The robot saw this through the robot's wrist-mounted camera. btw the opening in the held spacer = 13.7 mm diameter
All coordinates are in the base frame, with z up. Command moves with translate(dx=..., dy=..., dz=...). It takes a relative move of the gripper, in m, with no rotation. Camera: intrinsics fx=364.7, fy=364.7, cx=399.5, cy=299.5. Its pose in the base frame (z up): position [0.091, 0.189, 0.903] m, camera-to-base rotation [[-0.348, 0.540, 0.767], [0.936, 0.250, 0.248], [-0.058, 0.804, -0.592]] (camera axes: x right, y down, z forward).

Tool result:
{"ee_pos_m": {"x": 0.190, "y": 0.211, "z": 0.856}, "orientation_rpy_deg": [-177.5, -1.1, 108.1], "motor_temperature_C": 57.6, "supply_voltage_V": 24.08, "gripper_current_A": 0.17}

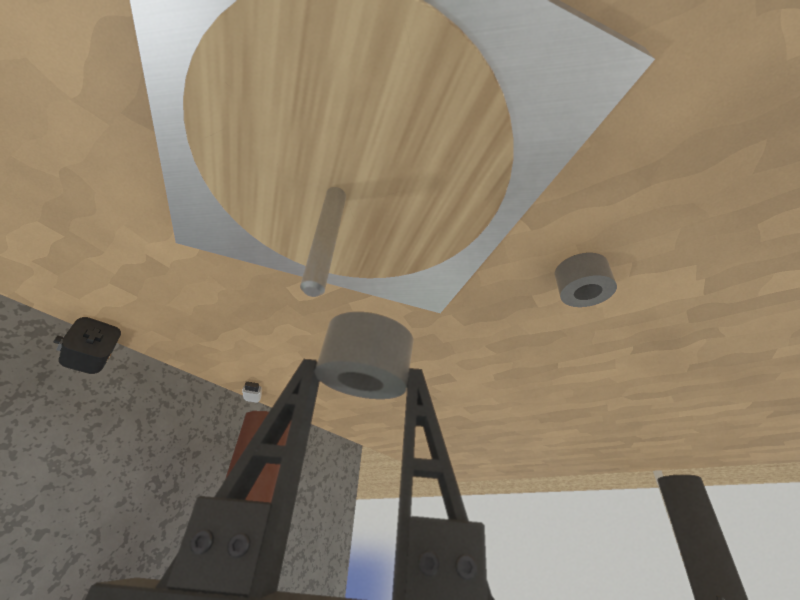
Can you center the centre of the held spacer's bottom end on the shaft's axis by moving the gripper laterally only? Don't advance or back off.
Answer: translate(dx=0.006, dy=-0.021, dz=0.000)
